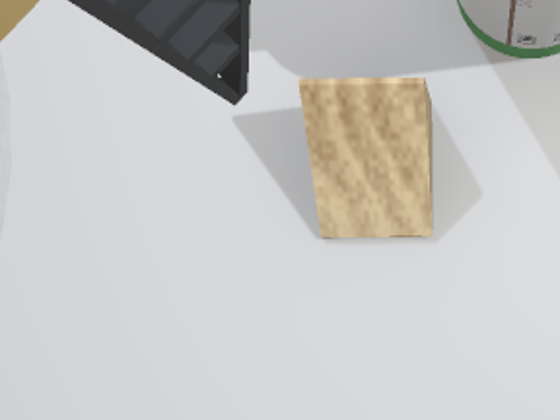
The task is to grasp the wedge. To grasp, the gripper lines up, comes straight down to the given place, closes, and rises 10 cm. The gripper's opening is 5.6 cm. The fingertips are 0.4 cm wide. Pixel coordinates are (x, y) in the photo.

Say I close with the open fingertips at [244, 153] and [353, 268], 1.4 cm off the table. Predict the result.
The fingers miss it, and close on air.
